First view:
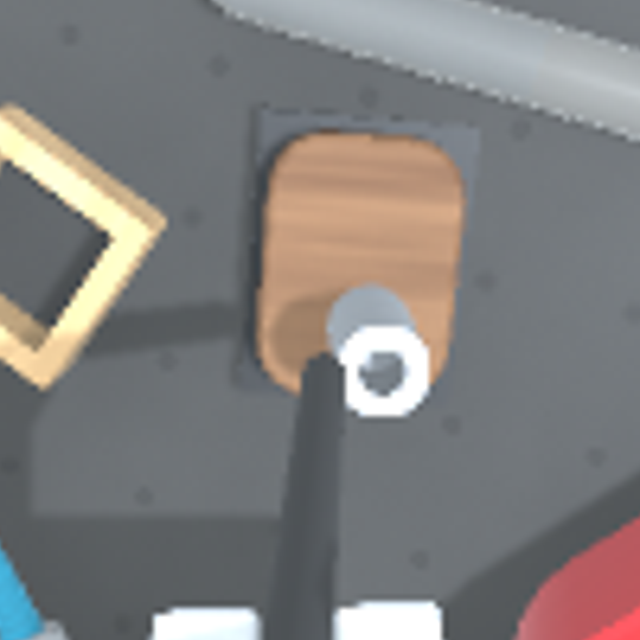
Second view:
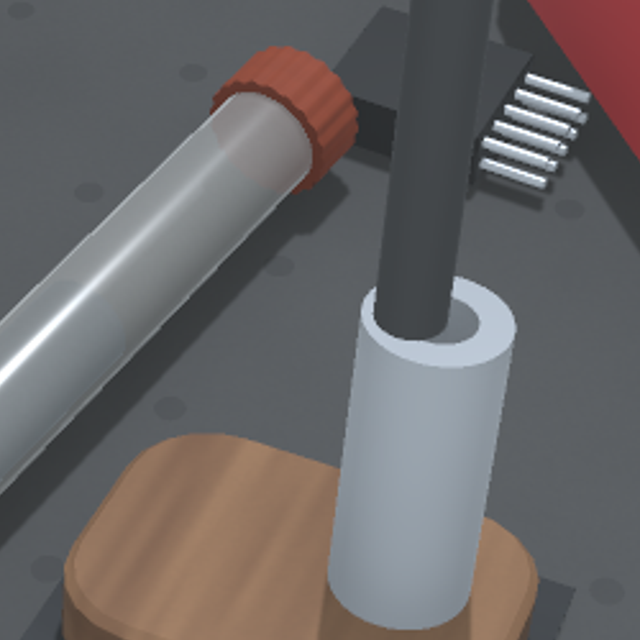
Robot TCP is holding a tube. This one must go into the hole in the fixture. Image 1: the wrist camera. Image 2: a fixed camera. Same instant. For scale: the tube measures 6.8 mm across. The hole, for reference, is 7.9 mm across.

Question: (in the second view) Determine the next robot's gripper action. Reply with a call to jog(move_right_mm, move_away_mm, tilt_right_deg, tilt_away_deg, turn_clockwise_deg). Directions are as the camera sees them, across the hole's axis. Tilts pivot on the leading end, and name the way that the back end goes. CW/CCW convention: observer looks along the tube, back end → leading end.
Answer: jog(2.6, 9.2, 1, 4, 0)
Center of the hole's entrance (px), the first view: (383, 371)
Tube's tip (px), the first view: (324, 374)
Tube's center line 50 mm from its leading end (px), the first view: (314, 469)
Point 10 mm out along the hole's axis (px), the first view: (387, 387)
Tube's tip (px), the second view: (410, 316)
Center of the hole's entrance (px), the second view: (438, 318)
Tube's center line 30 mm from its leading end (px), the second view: (446, 42)
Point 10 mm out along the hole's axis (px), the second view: (451, 233)
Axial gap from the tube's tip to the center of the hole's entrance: 6.7 mm
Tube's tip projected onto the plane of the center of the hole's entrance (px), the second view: (402, 373)
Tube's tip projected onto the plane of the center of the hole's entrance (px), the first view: (322, 364)

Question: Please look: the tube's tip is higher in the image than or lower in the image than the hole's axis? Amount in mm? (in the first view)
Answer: Higher, 1.1 mm
